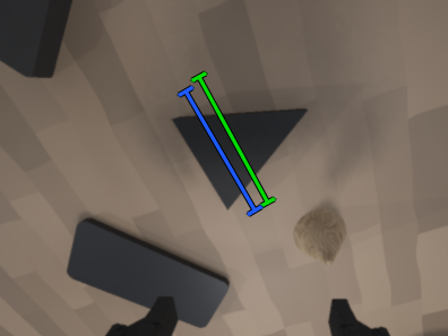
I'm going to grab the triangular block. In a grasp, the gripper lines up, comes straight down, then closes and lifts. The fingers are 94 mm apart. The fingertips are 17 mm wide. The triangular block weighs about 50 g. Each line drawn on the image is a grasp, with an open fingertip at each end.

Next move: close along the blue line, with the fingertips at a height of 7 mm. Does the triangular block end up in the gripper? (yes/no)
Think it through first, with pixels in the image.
Open fingertips: [185, 91] and [254, 210]
Way in: clear.
The fingers overlap it by 12 mm from their tips.
Width at the pads: 64 mm
Once gripped, the pads press on it about 25° from head-on.
Weight: about 50 g
Center of mass: [236, 147], 12 mm horizontally from the middle of where it's gripped
The pads can hold that.
Answer: yes
